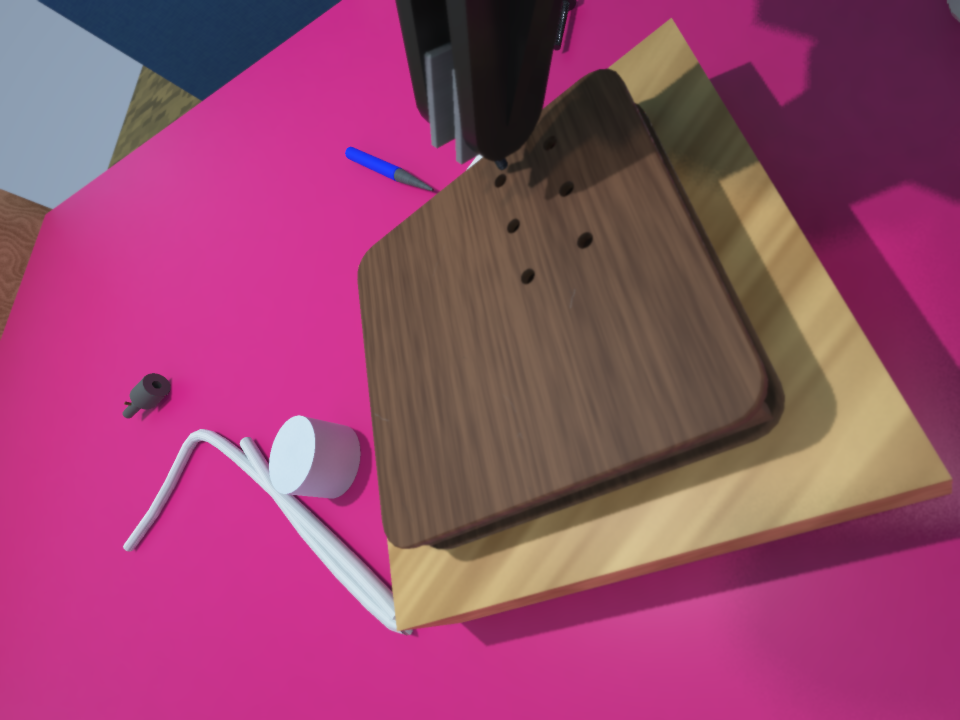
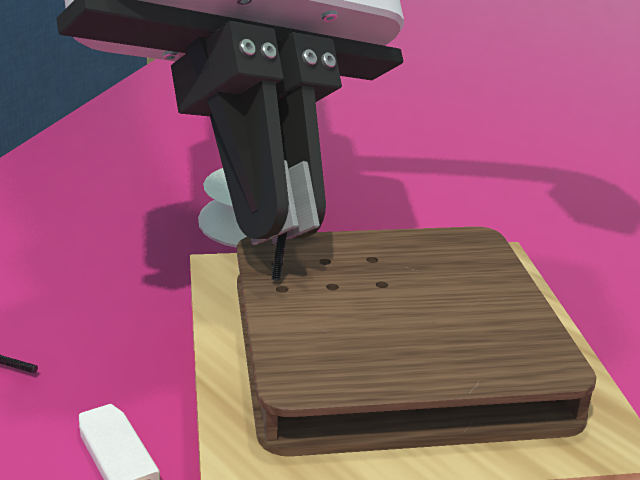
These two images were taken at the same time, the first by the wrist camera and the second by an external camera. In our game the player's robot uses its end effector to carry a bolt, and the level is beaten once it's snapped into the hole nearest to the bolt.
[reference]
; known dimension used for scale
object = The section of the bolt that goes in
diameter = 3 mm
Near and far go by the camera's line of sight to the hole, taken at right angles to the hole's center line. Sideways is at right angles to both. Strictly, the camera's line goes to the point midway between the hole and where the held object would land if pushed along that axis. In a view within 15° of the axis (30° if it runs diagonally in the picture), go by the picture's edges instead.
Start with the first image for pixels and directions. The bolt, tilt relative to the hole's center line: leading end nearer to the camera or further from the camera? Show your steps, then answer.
Leading end at (502, 165)
10 mm back along its center line: (490, 142)
If it were straight, that would be at (478, 144)
The difference has a component of 6.4 px nearer to the camera
At about 2.49 px/mm, that's 6.4 / 2.49 = 2.6 mm
Its rear end leans asin(2.6 / 10) = 15° that way, so its leading end points further from the camera
Final answer: Further
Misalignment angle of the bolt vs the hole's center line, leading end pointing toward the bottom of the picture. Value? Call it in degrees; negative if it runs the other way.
12
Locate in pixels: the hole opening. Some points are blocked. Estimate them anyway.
(500, 180)
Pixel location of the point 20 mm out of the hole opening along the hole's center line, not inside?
(449, 138)
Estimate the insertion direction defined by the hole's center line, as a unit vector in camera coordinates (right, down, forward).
[0.63, 0.26, 0.73]
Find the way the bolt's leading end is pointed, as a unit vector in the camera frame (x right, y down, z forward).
[0.35, 0.23, 0.91]
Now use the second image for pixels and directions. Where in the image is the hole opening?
(282, 289)
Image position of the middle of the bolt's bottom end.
(275, 279)
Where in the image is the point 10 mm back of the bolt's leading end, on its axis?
(280, 248)
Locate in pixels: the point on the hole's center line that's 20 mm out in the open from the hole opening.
(283, 232)
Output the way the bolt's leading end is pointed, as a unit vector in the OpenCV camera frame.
[-0.15, 0.97, 0.19]
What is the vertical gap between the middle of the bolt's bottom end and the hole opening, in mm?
2.0 mm
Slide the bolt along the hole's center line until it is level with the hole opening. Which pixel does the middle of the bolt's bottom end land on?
(275, 284)
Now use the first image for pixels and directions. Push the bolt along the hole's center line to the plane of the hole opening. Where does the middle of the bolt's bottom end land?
(507, 169)
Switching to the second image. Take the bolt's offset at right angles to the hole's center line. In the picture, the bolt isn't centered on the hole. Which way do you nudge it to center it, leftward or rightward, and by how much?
Rightward, 2.1 mm
